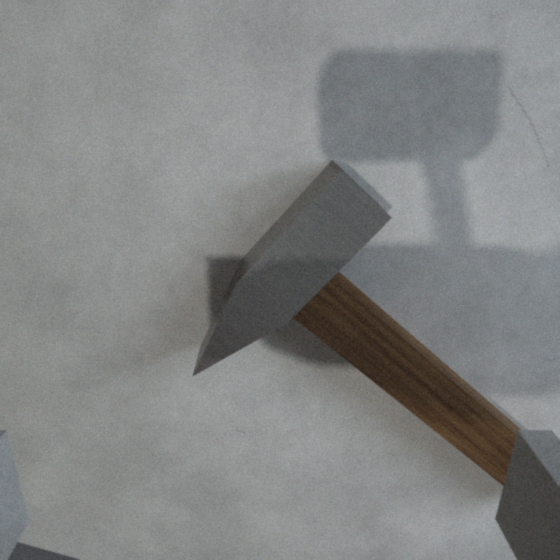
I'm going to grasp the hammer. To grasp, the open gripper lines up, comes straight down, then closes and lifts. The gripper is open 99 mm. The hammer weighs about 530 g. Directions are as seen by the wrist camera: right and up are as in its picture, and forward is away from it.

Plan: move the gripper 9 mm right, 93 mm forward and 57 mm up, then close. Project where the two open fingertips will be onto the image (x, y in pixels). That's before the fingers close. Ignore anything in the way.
(172, 234) and (416, 237)

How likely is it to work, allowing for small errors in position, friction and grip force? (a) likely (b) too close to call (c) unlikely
a
